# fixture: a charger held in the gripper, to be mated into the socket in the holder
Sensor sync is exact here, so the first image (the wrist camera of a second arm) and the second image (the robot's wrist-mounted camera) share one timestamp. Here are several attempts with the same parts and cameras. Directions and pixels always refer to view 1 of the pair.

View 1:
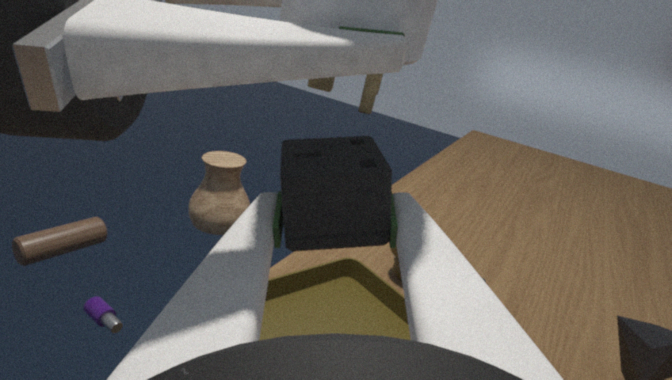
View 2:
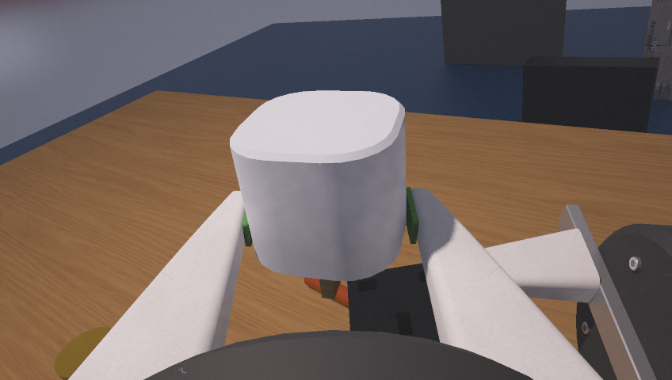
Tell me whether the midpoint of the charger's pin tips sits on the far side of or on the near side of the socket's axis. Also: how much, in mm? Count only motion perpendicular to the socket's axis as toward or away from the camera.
far side, 19 mm
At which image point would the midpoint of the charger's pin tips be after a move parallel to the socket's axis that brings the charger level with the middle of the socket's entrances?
[342, 136]

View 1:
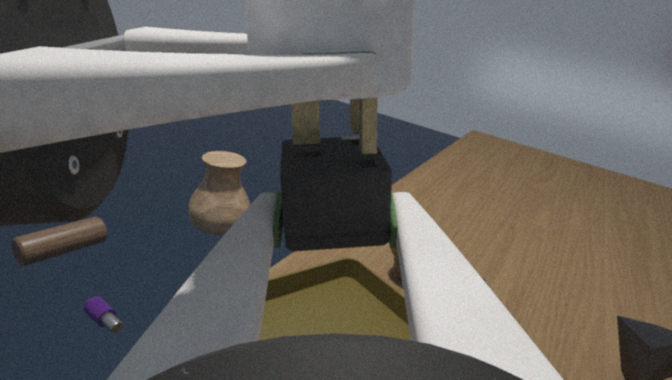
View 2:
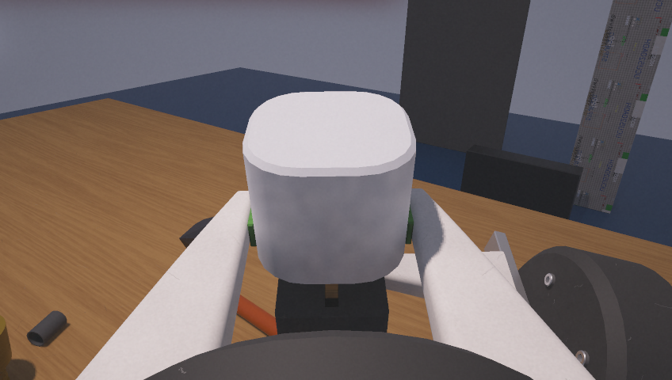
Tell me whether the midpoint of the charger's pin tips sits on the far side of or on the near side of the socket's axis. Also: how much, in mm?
0 mm
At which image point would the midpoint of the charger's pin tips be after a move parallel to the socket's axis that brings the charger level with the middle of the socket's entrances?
[331, 153]

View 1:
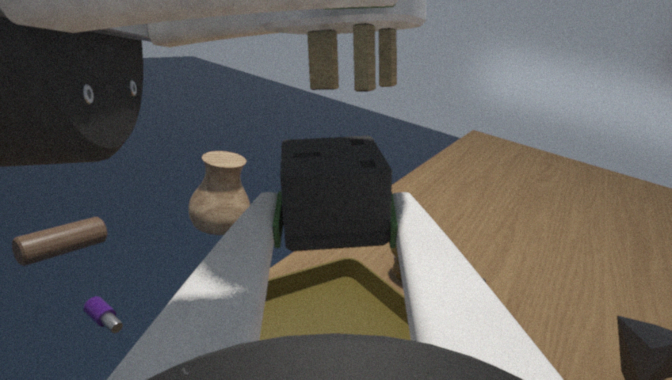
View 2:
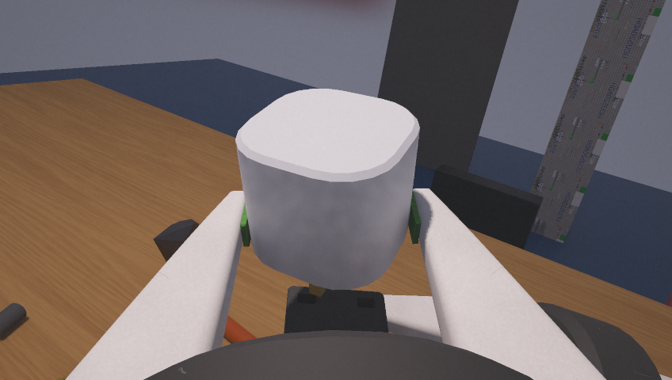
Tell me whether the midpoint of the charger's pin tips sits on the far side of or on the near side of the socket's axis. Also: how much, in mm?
far side, 5 mm
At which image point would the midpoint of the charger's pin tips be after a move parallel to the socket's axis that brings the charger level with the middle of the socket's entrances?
[348, 148]
